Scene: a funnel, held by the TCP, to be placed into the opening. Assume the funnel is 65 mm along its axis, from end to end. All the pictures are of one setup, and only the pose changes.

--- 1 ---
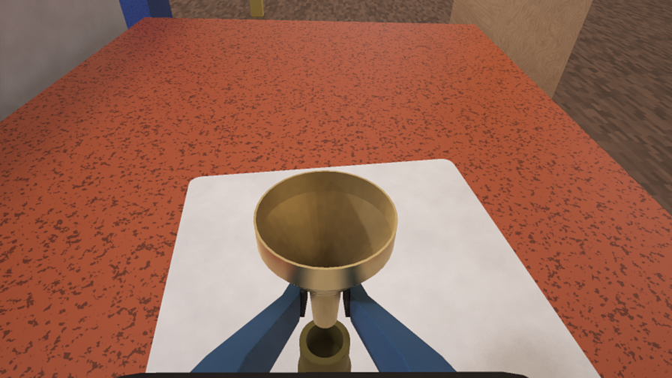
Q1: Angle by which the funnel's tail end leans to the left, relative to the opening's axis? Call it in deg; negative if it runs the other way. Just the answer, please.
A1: 0
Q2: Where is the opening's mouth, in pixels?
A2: (324,339)
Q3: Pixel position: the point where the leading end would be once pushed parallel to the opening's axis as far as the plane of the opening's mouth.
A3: (324,339)
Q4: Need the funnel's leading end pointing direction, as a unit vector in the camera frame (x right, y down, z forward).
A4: [-0.02, 0.78, 0.63]

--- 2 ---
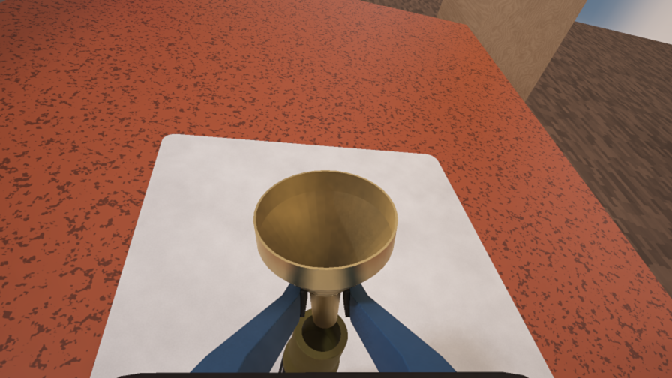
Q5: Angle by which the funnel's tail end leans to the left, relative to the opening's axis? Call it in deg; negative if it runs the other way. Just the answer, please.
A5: +11
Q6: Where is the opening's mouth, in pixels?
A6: (321,331)
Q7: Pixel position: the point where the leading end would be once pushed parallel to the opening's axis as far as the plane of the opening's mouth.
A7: (322,323)
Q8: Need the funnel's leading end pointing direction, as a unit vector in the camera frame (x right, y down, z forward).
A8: [-0.02, 0.78, 0.63]

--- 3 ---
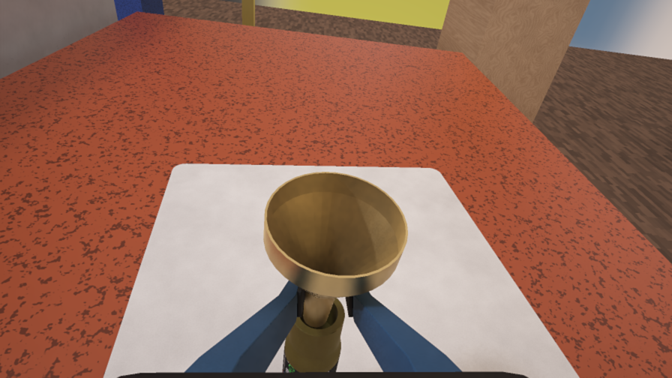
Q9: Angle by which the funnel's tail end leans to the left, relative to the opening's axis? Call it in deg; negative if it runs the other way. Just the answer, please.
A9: -2
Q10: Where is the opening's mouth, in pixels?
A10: (318,311)
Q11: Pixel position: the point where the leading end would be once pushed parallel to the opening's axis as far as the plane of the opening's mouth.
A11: (315,316)
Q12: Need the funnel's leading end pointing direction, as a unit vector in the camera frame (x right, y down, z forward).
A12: [-0.15, 0.74, 0.65]

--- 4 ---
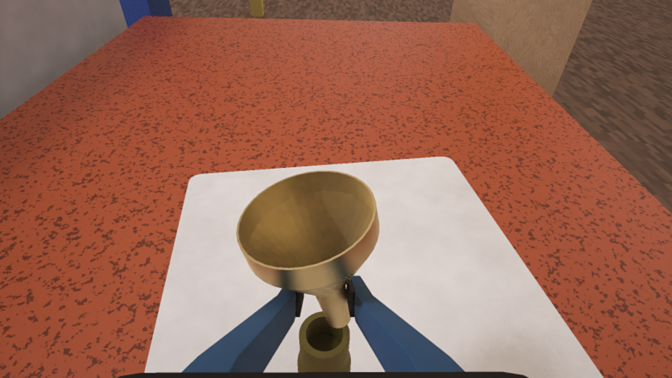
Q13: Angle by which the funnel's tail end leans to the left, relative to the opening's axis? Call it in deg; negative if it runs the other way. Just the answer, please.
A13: +12
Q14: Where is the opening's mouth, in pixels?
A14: (324,333)
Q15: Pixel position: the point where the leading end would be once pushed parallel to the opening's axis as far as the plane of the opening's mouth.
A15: (338,337)
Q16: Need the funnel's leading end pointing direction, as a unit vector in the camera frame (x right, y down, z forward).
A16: [0.19, 0.77, 0.61]

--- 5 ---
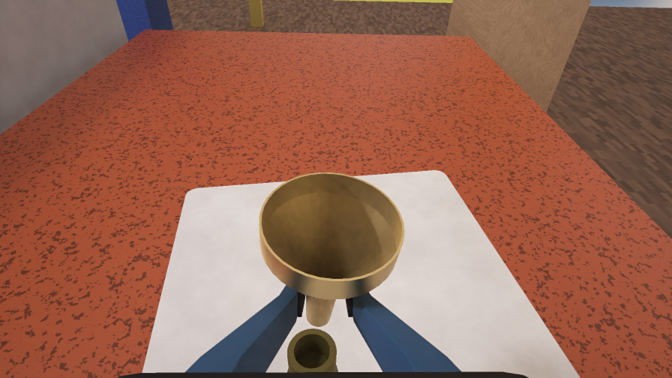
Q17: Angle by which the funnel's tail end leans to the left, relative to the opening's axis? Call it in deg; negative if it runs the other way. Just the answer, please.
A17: -5
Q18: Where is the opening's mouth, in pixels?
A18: (311,350)
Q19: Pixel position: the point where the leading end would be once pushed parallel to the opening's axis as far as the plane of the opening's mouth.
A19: (318,349)
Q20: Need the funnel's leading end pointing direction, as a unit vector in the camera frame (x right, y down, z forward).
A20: [-0.11, 0.73, 0.67]

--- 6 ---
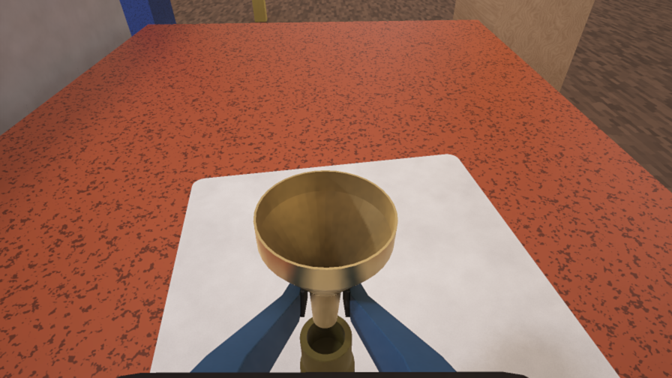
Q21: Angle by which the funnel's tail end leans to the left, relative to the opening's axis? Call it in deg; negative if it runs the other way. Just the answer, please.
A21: -2
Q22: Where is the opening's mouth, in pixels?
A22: (325,335)
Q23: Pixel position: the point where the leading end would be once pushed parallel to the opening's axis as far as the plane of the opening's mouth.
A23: (325,333)
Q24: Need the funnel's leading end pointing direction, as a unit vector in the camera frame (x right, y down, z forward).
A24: [-0.02, 0.78, 0.63]

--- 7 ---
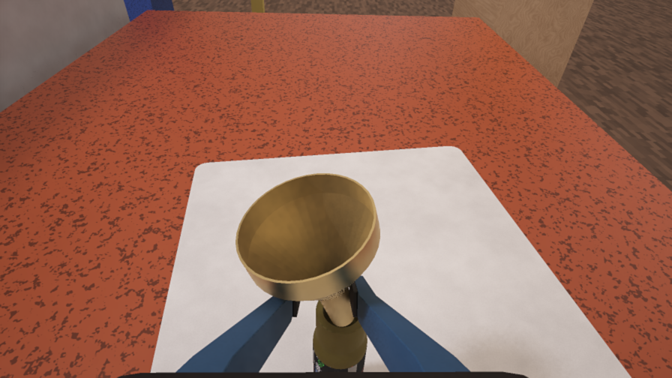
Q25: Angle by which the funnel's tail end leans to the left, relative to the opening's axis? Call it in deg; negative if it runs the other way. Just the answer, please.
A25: +14
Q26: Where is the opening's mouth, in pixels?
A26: (341,309)
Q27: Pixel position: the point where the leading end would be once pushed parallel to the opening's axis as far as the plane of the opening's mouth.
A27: (342,321)
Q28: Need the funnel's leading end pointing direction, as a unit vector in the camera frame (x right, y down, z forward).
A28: [0.21, 0.72, 0.66]

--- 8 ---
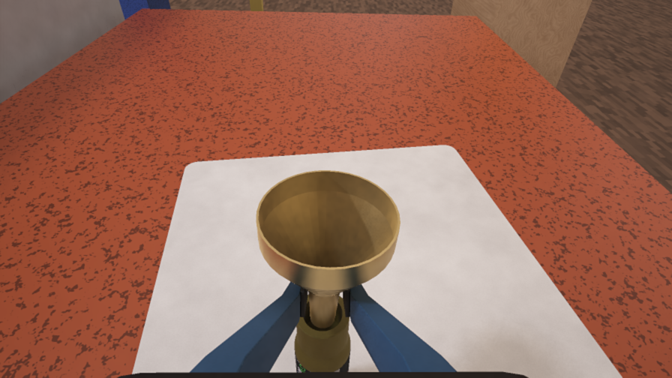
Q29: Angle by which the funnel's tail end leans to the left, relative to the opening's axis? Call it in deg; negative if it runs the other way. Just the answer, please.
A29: -2
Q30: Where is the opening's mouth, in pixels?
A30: (322,312)
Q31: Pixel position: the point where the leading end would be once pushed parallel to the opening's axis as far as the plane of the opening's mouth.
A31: (322,317)
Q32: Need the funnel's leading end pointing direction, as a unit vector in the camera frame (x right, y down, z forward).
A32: [-0.06, 0.78, 0.63]
